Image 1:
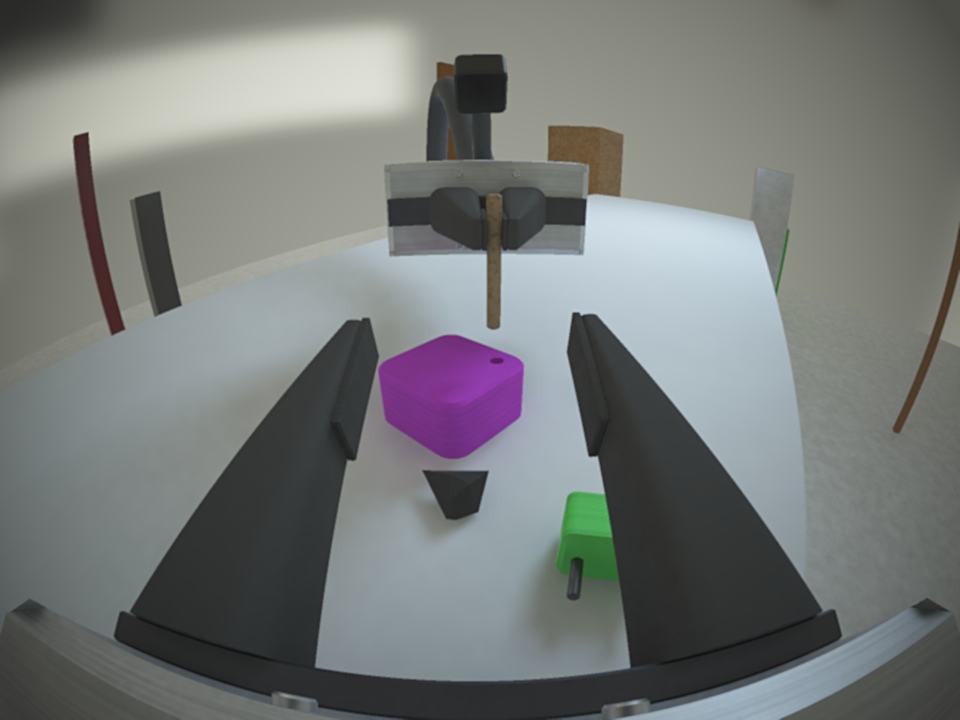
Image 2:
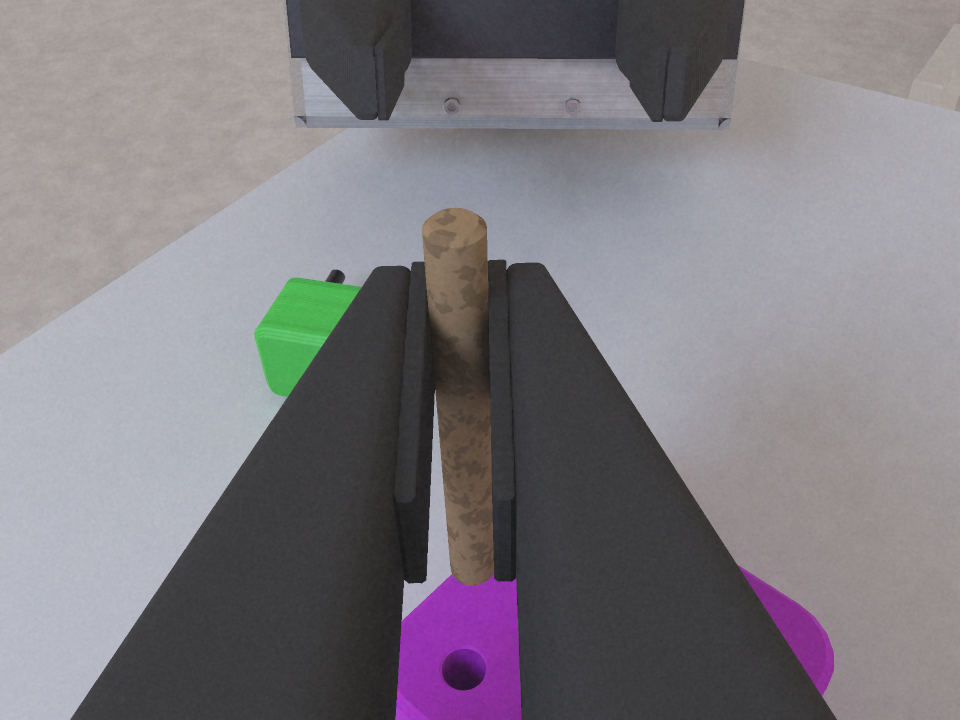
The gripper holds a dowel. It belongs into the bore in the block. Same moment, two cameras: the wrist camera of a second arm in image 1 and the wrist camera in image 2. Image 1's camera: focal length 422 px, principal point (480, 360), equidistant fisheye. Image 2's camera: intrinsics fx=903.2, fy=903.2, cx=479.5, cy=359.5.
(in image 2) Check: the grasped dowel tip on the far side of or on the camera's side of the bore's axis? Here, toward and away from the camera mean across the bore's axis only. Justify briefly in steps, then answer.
Image 2: bottom at (472, 569), bore at (463, 667)
Image 1: bottom at (493, 327), bore at (496, 360)
Let g be the gap along the axis, d the offset away from image 2's camera, and s the offset to the right in image 2
s ≈ 2.4 mm
In image 2 it looks 13.6 mm out along the axis: 0.47 g + 0.88 d - 0.01 s = 13.6
In image 1 it looks 15.2 mm out along the axis: 0.88 g - 0.46 d - 0.06 s = 15.2
Solving: g = 20.0 mm, d = 4.8 mm
Answer: Far side
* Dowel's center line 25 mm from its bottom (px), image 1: (493, 276)
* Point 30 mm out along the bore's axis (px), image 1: (497, 303)
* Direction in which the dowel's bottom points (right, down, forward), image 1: [0.00, 0.88, 0.47]
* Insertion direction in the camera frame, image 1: [0.00, 0.88, 0.47]
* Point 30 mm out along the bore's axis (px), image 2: (455, 559)
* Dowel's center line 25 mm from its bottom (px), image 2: (466, 458)
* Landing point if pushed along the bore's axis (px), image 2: (476, 638)
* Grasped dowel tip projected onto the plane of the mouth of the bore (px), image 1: (493, 365)
